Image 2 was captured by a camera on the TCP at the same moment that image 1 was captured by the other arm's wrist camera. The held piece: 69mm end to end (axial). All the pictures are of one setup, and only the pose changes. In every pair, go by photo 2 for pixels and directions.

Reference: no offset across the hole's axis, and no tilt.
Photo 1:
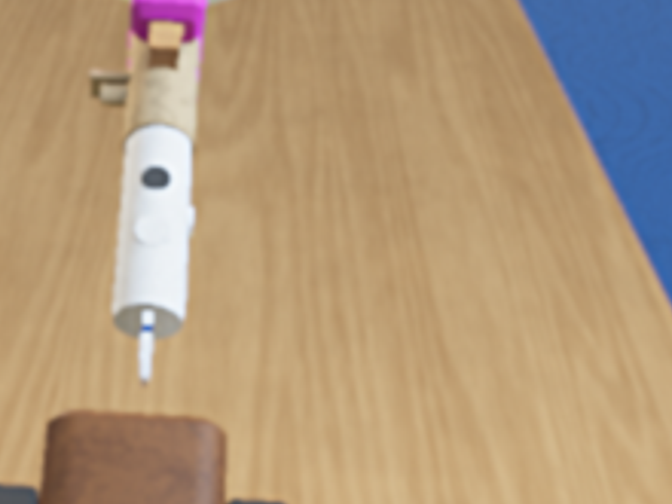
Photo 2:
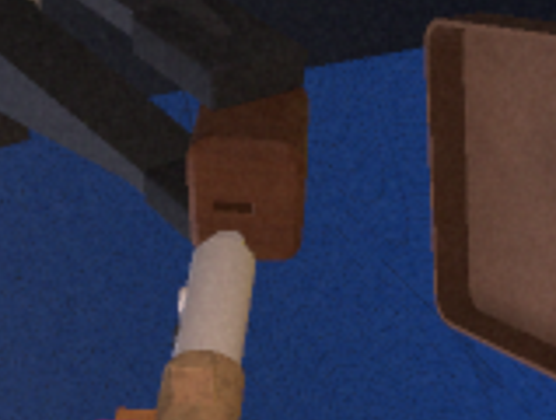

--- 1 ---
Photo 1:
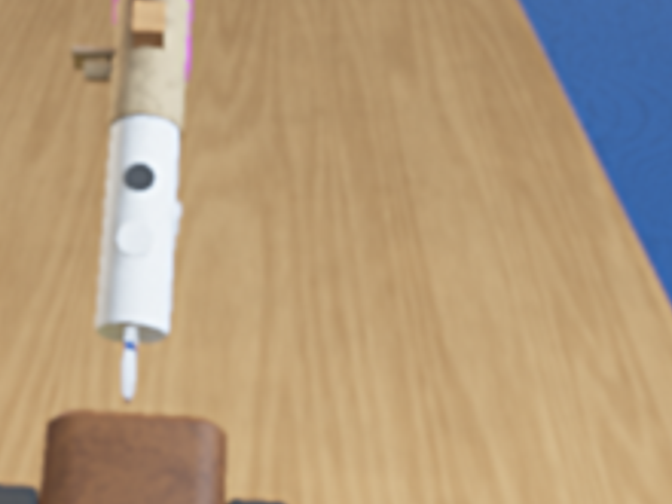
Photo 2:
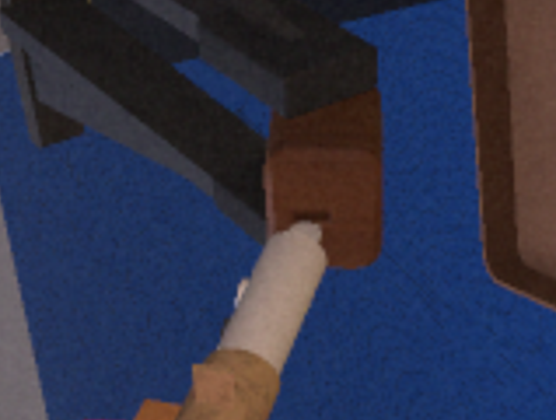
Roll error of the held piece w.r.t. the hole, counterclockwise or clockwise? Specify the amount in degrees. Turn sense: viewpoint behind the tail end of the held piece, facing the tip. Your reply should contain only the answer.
Clockwise, 2 deg
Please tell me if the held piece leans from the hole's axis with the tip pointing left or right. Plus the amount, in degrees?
Right, 12 deg
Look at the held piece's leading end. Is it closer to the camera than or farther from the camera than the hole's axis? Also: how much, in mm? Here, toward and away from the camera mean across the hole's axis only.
Closer, 1.7 mm
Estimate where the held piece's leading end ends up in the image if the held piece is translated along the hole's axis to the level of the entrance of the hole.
(310, 207)
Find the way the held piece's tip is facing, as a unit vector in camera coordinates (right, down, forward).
[0.23, -0.67, 0.70]
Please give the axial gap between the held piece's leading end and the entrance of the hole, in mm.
4.1 mm

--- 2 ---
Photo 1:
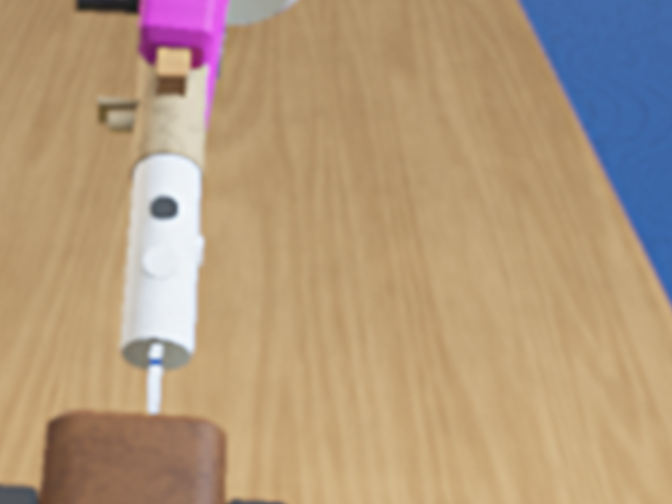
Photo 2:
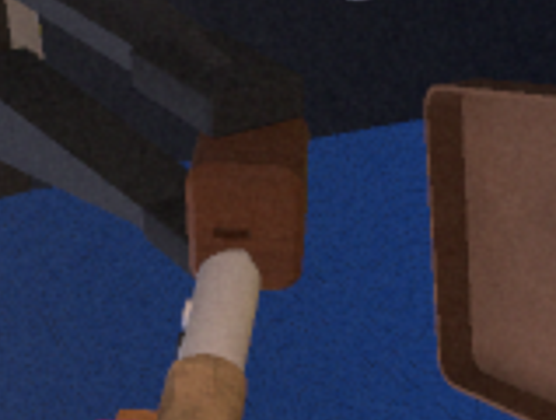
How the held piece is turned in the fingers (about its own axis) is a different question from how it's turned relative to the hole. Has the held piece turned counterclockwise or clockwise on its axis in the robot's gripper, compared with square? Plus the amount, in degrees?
0 deg
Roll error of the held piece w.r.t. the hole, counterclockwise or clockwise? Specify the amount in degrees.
Clockwise, 1 deg
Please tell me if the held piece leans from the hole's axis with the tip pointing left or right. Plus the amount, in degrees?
Right, 1 deg
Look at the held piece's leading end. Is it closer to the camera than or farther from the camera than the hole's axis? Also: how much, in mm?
Farther, 1.0 mm
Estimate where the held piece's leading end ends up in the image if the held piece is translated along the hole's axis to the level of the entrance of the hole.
(237, 242)
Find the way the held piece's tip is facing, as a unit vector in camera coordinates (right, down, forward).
[0.03, -0.60, 0.80]
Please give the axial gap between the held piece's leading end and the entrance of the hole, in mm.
2.6 mm

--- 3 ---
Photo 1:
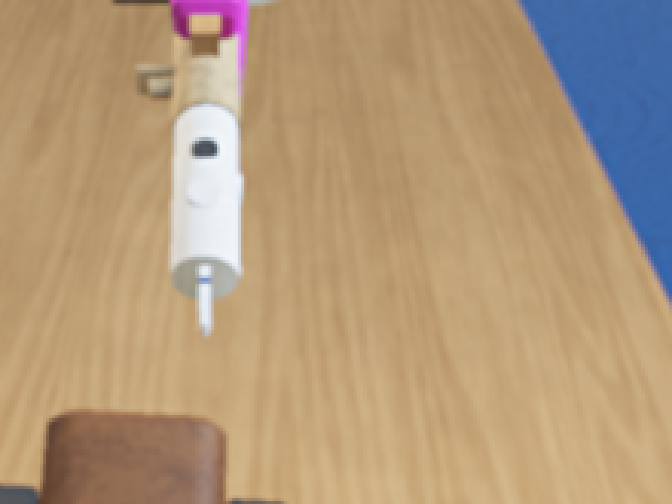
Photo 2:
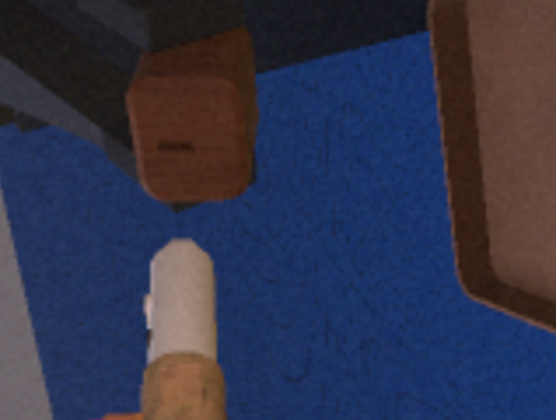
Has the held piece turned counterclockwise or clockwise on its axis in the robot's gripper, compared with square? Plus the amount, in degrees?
0 deg
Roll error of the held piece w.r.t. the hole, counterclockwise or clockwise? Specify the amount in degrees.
Clockwise, 4 deg
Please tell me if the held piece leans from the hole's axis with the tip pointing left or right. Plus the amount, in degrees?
Left, 7 deg
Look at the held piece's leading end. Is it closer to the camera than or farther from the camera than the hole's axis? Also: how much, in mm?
Farther, 5.6 mm
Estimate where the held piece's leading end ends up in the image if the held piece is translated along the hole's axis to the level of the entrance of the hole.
(193, 188)
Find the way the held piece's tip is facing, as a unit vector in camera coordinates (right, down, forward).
[-0.12, -0.63, 0.77]
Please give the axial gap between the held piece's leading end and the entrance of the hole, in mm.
14.5 mm
